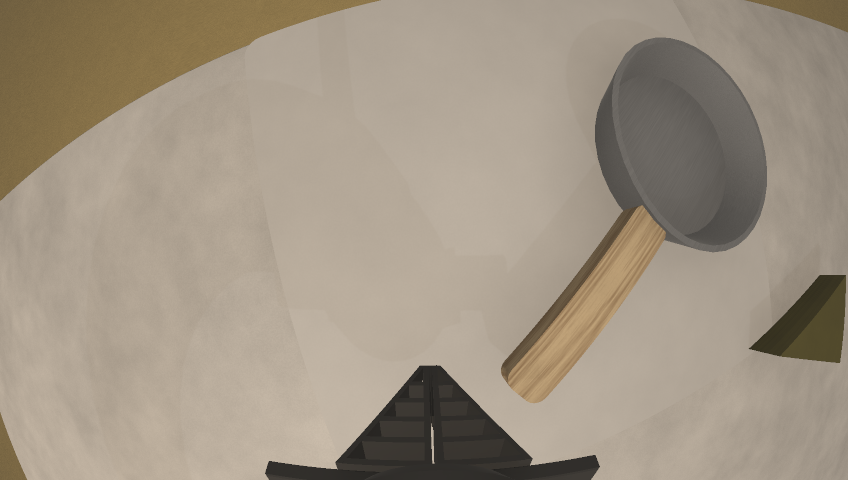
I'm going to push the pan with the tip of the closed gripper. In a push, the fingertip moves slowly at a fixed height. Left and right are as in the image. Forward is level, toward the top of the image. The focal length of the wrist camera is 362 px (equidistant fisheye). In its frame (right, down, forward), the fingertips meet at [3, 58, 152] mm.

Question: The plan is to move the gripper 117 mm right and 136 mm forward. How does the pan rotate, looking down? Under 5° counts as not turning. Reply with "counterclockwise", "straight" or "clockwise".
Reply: clockwise

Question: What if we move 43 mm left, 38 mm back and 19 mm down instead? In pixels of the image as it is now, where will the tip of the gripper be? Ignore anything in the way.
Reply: [346, 426]

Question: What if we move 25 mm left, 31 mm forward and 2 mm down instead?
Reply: [372, 301]
